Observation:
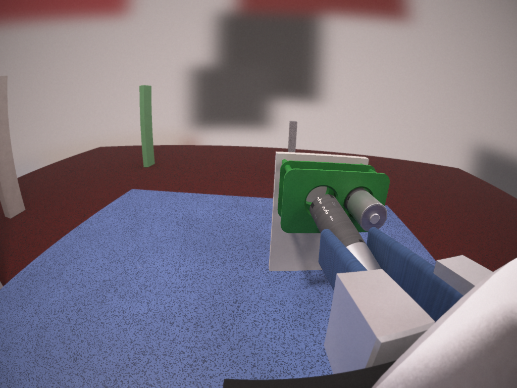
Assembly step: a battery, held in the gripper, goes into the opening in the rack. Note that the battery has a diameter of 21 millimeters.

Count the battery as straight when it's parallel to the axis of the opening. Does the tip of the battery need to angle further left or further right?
Further right
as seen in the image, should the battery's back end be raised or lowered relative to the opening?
it should be raised.
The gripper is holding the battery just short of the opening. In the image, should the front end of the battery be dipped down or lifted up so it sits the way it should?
down
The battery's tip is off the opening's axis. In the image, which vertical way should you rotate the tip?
Down
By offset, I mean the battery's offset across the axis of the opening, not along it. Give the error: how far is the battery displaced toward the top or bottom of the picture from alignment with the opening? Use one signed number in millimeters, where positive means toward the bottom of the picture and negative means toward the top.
+1.2 mm
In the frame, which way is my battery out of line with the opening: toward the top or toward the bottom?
bottom
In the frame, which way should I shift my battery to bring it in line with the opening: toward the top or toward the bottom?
top
